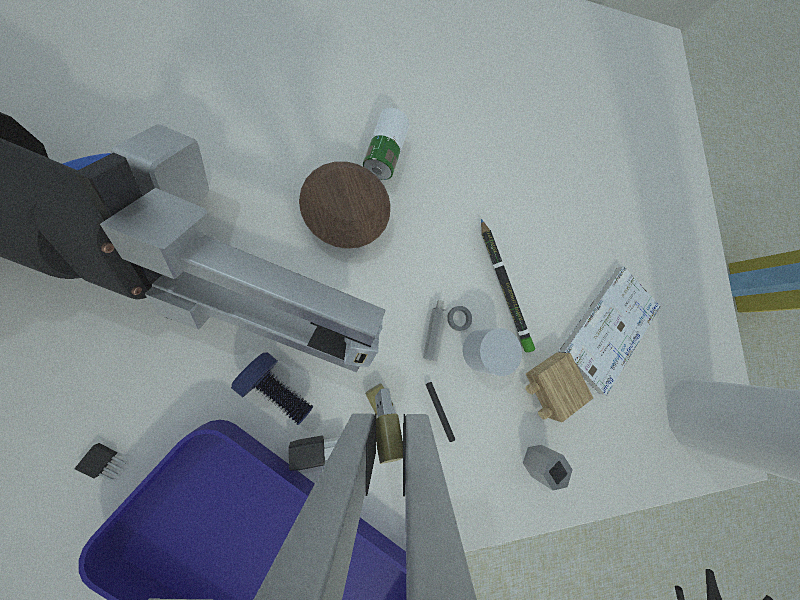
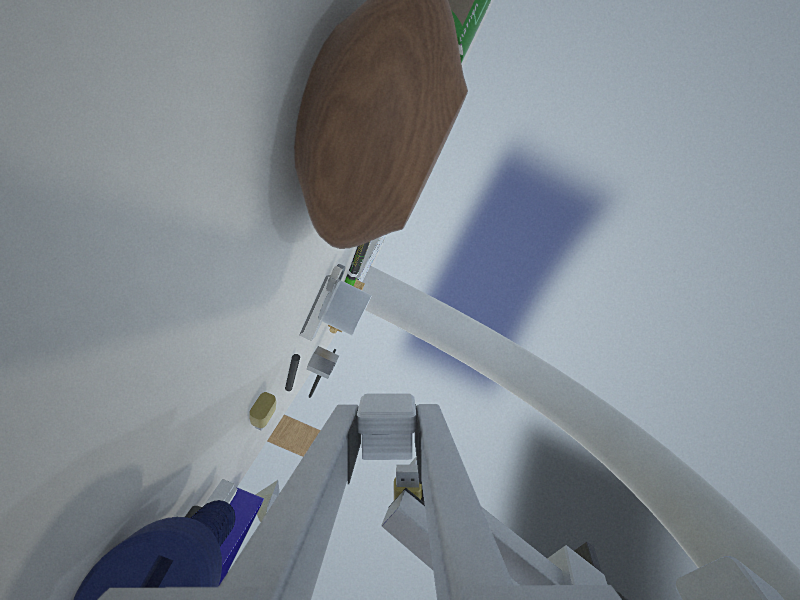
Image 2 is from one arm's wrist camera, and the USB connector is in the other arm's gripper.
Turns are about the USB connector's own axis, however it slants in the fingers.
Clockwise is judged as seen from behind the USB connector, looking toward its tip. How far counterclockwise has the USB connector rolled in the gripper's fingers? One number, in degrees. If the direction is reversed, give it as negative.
-17

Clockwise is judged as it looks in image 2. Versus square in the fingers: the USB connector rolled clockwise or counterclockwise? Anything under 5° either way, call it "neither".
Counterclockwise

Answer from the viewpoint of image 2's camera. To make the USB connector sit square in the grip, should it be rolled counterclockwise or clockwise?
Clockwise
